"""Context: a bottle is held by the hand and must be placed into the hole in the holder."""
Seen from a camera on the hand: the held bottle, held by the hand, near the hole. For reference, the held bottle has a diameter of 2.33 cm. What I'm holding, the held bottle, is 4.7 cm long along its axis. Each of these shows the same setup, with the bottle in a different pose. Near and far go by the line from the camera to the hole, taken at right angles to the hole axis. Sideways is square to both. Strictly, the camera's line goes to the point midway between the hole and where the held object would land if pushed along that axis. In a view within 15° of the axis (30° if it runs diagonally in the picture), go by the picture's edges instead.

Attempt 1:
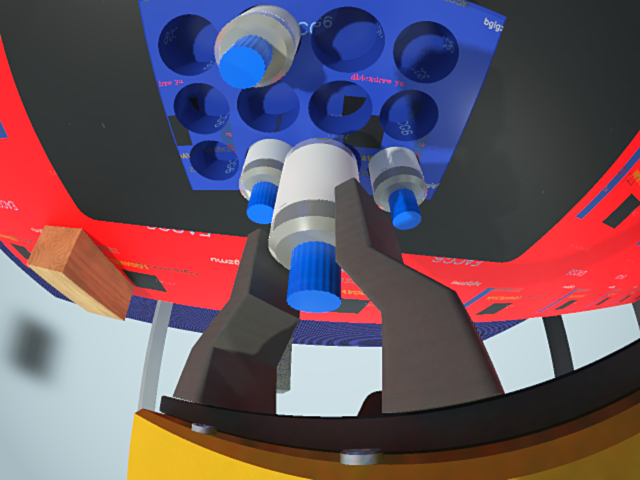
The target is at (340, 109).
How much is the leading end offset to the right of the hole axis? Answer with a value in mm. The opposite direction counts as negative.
-7.7
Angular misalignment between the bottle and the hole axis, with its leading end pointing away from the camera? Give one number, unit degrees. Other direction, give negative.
3.5
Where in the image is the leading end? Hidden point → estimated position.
(320, 165)
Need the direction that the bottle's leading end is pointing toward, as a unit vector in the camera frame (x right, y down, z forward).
[0.03, -0.78, 0.62]
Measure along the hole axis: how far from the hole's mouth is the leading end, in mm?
27.8 mm

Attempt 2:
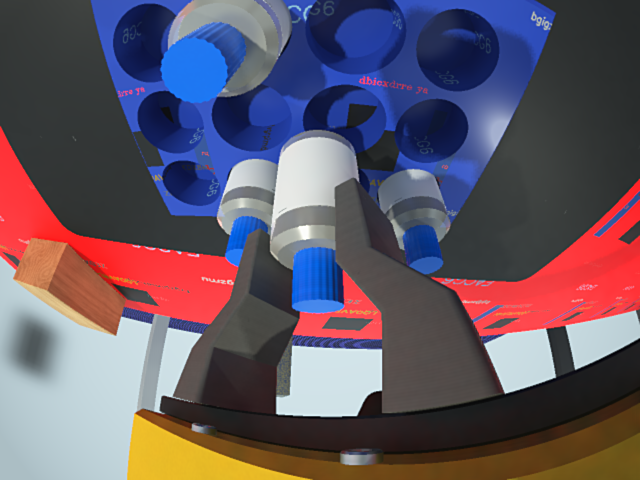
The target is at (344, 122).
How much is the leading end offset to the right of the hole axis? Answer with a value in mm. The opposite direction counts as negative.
-8.4
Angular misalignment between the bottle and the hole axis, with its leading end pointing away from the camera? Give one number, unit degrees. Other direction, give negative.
-5.4
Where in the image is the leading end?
(317, 155)
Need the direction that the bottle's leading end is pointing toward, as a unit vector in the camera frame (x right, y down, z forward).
[-0.01, -0.87, 0.50]
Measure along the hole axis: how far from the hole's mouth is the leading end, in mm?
2.9 mm

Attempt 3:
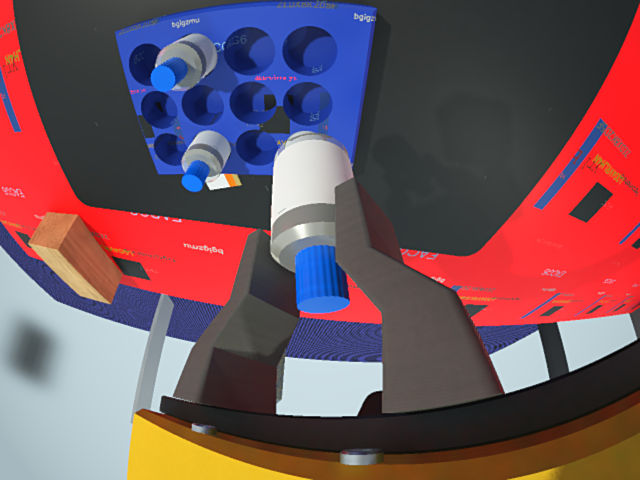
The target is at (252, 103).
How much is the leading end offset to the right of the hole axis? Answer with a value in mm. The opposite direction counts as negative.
28.9
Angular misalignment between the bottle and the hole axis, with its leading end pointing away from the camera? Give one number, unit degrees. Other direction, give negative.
-2.7
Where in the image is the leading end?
(311, 159)
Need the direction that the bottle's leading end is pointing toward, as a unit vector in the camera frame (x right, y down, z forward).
[-0.08, -0.84, 0.54]
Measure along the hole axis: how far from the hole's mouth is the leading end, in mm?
57.5 mm

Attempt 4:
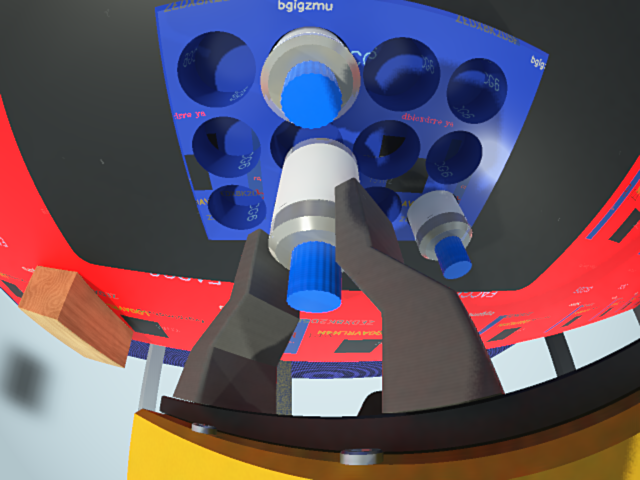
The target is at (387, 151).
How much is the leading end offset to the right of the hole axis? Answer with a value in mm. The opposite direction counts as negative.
-22.8
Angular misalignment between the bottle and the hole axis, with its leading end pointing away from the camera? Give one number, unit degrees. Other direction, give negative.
-2.0
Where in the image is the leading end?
(320, 165)
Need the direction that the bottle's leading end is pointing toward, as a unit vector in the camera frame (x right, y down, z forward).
[0.03, -0.78, 0.62]
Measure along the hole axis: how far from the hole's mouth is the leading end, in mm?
7.1 mm

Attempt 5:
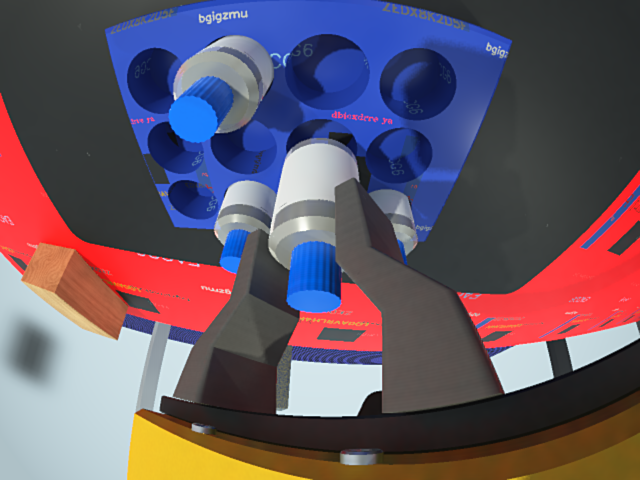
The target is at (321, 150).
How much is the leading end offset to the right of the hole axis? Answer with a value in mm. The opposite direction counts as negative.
0.0
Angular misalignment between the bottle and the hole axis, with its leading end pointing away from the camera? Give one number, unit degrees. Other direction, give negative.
0.0
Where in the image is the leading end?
(320, 165)
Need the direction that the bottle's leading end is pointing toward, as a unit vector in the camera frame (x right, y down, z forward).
[0.03, -0.78, 0.62]
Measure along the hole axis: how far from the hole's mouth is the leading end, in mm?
9.0 mm

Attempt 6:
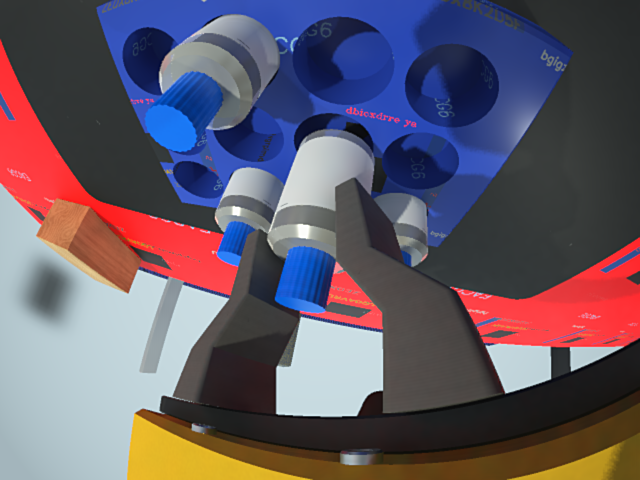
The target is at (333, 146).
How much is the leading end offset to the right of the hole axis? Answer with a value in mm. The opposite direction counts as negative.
1.8
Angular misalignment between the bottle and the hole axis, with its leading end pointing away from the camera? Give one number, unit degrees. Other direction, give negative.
-1.8
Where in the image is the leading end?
(337, 154)
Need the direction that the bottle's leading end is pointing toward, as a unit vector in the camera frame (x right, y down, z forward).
[0.21, -0.86, 0.46]
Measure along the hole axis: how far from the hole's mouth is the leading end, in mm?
1.6 mm

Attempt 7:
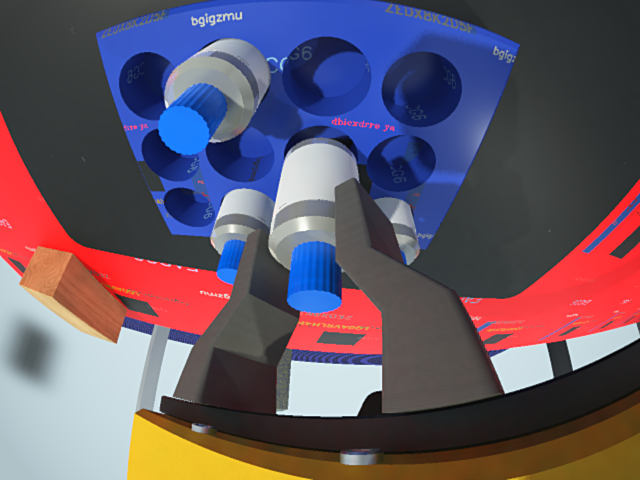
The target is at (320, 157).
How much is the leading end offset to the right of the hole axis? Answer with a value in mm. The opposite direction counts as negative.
0.0
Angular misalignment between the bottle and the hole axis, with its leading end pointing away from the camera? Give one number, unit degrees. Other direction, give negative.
0.0
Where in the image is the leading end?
(320, 165)
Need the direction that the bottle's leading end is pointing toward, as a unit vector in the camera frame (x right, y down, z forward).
[0.03, -0.78, 0.62]
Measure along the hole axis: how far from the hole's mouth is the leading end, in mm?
4.2 mm

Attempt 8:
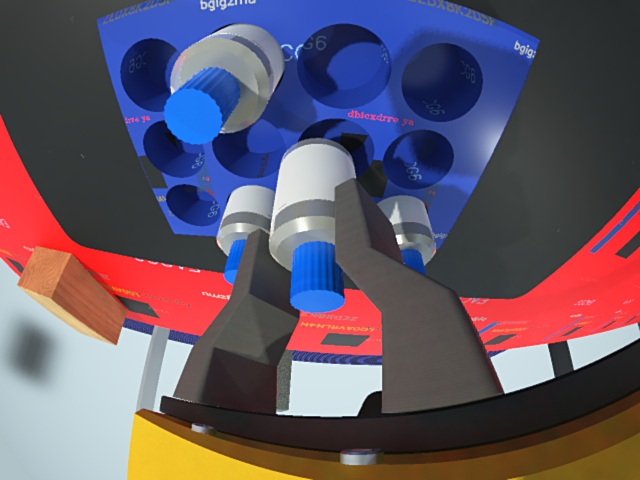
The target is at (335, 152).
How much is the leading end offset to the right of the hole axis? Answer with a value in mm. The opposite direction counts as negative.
-5.7
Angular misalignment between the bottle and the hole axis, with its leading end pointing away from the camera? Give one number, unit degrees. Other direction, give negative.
0.3
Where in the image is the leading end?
(317, 165)
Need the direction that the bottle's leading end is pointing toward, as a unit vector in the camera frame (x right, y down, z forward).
[-0.01, -0.78, 0.62]
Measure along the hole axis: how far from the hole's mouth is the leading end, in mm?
1.3 mm
